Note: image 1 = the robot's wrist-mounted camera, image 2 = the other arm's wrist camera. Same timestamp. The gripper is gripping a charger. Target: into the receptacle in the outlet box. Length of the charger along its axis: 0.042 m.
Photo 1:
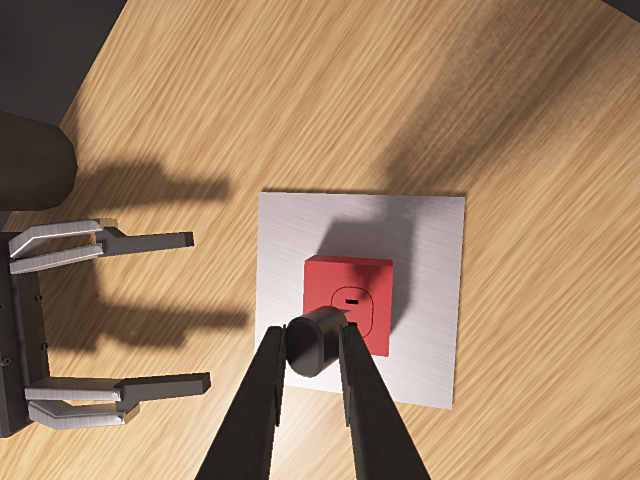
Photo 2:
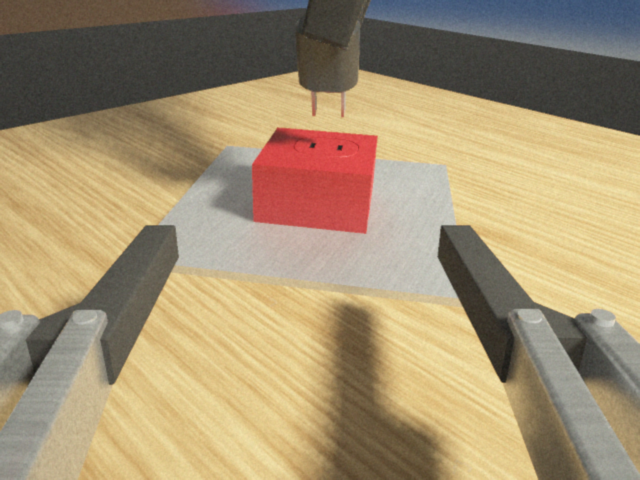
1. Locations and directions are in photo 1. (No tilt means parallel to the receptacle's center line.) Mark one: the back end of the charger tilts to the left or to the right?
left
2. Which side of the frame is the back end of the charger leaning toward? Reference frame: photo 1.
Left
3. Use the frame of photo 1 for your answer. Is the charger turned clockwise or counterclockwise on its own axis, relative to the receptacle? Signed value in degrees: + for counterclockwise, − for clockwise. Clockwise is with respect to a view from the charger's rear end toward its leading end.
2
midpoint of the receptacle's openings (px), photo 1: (351, 312)
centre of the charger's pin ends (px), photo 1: (345, 322)
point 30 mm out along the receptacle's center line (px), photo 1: (344, 330)
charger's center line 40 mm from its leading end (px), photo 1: (304, 346)
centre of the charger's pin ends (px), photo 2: (328, 113)
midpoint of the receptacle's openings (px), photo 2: (326, 146)
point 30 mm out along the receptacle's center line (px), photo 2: (329, 81)
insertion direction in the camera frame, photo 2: [-0.03, 0.87, 0.50]
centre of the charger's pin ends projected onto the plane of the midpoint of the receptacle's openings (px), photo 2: (327, 147)
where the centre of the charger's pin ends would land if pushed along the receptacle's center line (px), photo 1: (348, 313)
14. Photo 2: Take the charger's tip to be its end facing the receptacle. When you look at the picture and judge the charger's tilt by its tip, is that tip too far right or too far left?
The tip is too far right.
